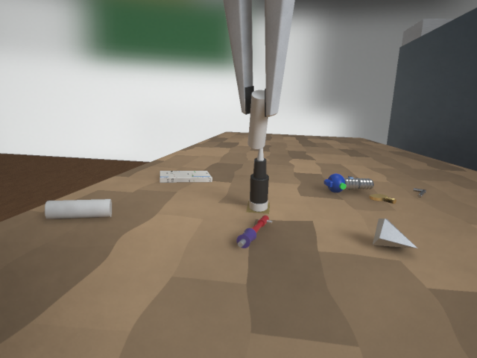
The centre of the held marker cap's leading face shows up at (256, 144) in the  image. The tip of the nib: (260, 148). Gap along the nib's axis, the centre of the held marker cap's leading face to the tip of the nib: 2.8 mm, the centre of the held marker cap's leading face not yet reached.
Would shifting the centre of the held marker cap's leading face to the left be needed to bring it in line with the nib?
no

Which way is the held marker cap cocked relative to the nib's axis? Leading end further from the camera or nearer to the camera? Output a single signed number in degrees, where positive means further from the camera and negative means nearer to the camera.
17

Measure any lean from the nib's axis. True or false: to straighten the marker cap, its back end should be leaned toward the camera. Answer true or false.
false

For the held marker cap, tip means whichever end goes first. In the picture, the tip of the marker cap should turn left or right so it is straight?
right

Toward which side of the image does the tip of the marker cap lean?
Left

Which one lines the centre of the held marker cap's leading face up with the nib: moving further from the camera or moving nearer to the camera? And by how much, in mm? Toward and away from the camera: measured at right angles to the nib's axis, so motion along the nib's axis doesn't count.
Can't tell exactly from this view: probably between 10.0 mm nearer and 2.0 mm further. I'd look again from closer, or from another side.
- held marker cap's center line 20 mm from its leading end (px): (258, 125)
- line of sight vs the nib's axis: 70°
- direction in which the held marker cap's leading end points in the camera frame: [-0.04, 0.73, 0.68]
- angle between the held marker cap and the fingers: 20°
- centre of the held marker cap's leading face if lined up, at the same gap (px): (260, 145)
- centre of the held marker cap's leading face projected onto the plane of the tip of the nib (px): (256, 147)
